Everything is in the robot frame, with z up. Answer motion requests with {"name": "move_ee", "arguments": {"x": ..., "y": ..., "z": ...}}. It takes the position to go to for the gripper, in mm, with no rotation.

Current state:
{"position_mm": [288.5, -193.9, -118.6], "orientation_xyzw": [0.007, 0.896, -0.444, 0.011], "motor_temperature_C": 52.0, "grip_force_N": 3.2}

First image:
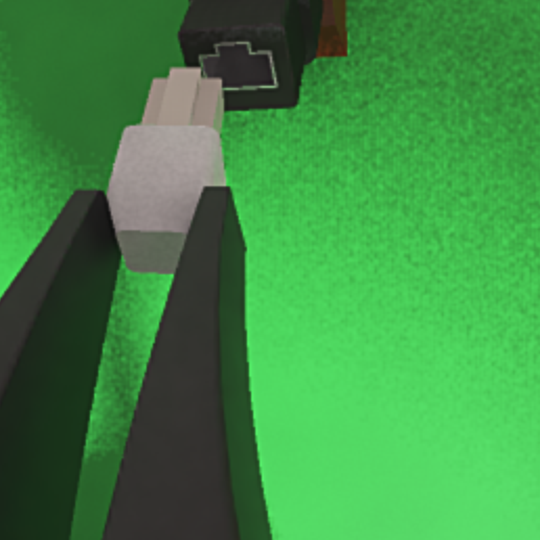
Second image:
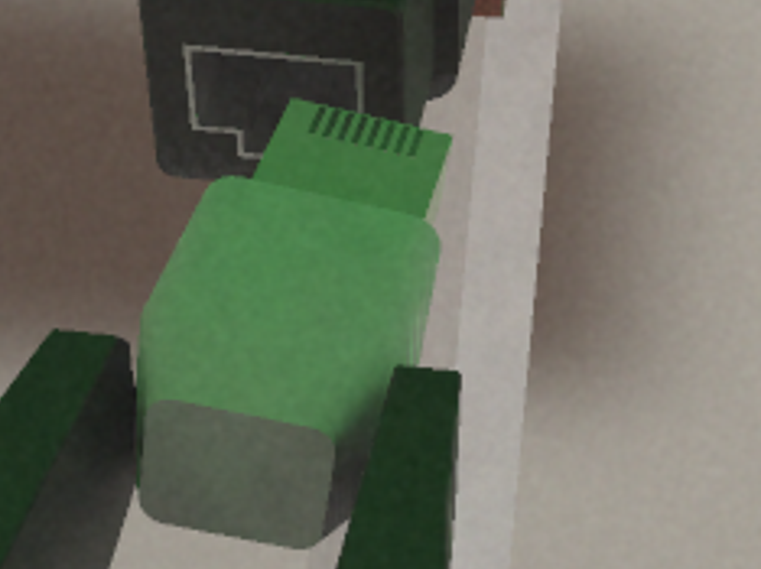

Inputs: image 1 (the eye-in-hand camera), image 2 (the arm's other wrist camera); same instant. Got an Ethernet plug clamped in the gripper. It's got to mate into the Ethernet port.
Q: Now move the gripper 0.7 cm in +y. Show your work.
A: Now at [288.5, -193.9, -118.6]
Move by [0.0, 7.0, 0.0]
x: 288.5 + 0.0 = 288.5
y: -193.9 + 7.0 = -186.9
z: -118.6 + 0.0 = -118.6
Answer: {"name": "move_ee", "arguments": {"x": 288.5, "y": -186.9, "z": -118.6}}
